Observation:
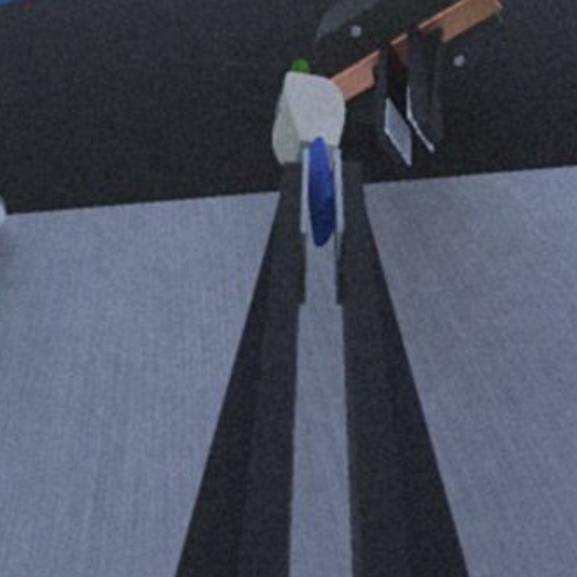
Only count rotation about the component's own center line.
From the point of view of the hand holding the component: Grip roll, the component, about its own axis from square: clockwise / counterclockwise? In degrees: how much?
clockwise, 12°

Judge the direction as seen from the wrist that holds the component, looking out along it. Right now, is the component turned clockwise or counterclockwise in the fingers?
clockwise

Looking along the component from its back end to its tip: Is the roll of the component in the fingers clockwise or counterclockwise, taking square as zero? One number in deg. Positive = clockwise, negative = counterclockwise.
12
